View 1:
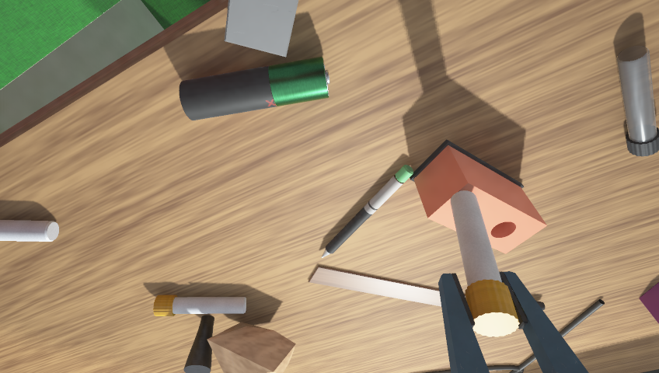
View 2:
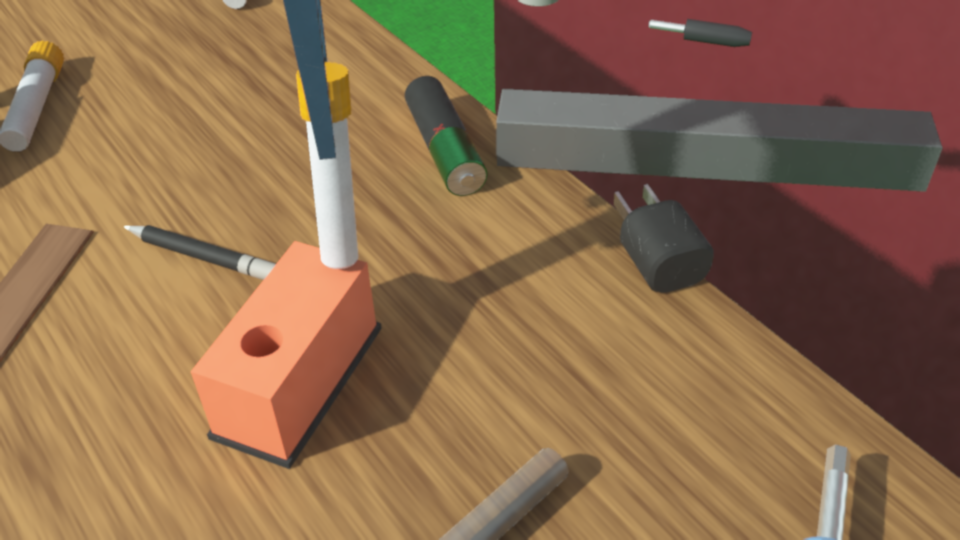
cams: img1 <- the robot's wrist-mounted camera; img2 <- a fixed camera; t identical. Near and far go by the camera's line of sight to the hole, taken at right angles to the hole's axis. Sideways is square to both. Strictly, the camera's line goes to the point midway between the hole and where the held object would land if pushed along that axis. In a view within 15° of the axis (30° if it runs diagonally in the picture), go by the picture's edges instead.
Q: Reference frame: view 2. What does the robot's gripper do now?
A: Tilt the held tube's rear end 4 deg to the left and 10 deg nearer to the camera, pivoting on its tip. Move the held tube 30.3 mm to the left and 27.3 mm nearer to the camera. Then push it straight in.

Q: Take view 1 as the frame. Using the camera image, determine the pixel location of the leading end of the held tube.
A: [463, 199]

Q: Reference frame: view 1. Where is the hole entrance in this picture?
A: [503, 230]

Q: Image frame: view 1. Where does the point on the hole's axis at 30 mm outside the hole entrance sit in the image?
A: [528, 275]

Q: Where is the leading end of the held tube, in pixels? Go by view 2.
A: [340, 259]

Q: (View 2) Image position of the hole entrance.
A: [261, 341]

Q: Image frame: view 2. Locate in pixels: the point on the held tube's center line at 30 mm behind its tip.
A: [332, 182]

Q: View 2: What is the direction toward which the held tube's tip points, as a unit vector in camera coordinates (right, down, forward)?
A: [0.00, 0.83, 0.56]

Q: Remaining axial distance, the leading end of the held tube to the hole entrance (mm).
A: 2.1 mm

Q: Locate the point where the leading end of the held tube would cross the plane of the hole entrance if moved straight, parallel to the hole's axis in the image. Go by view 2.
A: [340, 264]

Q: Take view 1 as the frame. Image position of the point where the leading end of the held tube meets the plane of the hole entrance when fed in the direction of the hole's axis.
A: [461, 196]
